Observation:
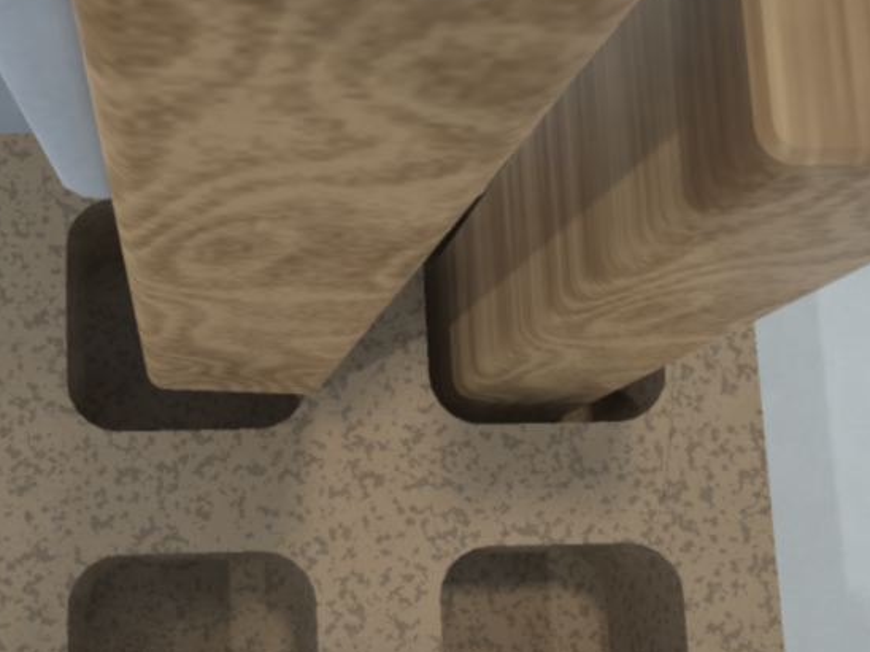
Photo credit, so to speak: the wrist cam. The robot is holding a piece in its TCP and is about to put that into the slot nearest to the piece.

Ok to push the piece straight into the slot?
Not yet. Tilt the piece's rear end 2° up in the image, pivoting on its tip. Turn it 3° counterclockwise, as seen from its rear end. Shift the piece 5 mm left. Then slide it straight in.
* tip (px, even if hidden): (237, 305)
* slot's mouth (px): (186, 311)
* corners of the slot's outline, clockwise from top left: (65, 198), (302, 195), (310, 428), (66, 432)
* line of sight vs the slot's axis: 14°
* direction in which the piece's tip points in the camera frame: [-0.03, 0.11, 0.99]

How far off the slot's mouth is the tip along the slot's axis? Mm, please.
Can't tell exactly when looking along the axis: probably 0 to 4 mm. A side view would settle it.
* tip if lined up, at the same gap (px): (186, 306)
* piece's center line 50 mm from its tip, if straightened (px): (274, 88)
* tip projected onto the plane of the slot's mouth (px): (237, 310)
